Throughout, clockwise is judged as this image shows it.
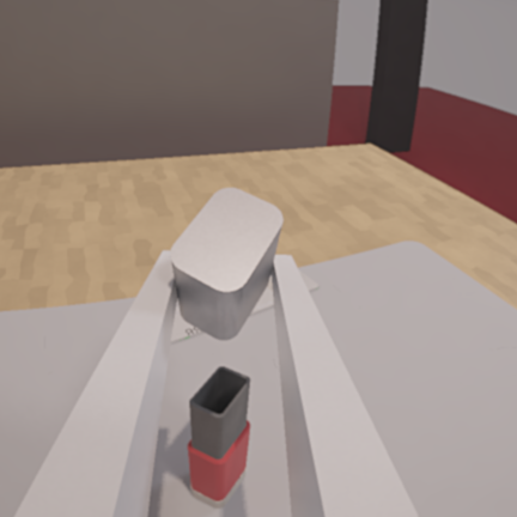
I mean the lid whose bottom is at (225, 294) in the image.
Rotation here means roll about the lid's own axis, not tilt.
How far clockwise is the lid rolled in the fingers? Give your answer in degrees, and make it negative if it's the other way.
29
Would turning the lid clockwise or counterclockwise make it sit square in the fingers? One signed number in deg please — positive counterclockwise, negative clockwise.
29
